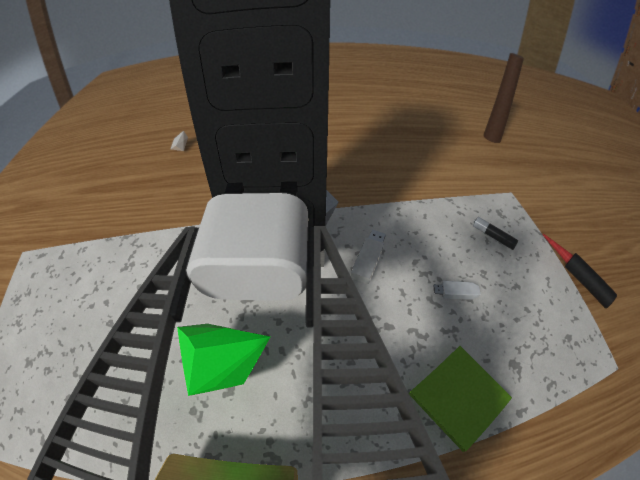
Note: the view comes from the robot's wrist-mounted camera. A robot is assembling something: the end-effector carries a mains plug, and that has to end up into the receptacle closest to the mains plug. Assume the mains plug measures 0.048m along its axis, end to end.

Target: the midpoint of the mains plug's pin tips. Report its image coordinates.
(262, 185)

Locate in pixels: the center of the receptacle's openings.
(265, 157)

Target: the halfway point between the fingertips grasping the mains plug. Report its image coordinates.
(253, 231)

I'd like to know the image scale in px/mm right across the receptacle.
2.1

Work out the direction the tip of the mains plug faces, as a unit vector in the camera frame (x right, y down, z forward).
[0.00, -0.75, 0.66]

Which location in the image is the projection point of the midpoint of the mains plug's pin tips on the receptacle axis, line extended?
(256, 196)

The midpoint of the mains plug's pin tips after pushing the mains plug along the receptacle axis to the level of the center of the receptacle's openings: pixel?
(270, 147)

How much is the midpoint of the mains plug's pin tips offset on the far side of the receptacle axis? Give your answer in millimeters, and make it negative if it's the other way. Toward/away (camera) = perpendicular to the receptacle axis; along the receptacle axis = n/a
-6.3

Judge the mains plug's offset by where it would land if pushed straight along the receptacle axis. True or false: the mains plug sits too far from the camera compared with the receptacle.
False

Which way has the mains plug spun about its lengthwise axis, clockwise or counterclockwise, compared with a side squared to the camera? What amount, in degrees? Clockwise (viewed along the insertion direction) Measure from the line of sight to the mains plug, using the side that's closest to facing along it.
Counterclockwise, 15°

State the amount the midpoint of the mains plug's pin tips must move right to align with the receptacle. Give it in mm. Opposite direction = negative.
-1.3

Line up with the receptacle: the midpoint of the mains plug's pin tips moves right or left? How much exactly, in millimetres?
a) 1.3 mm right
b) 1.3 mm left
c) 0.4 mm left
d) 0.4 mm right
b

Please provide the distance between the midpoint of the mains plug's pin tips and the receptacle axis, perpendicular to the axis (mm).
6.5 mm
